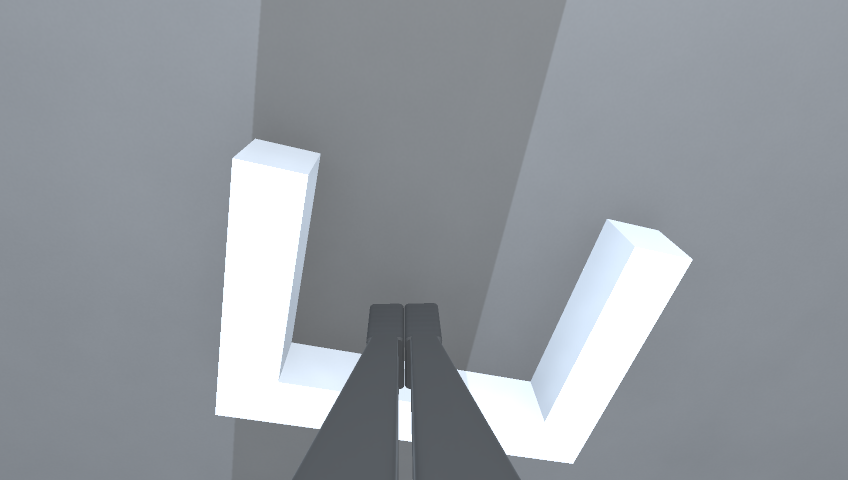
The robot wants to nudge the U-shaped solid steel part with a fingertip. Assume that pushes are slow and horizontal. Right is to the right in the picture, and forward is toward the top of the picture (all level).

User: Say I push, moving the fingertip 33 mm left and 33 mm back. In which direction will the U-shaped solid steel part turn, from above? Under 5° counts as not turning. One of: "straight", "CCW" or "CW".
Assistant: CCW
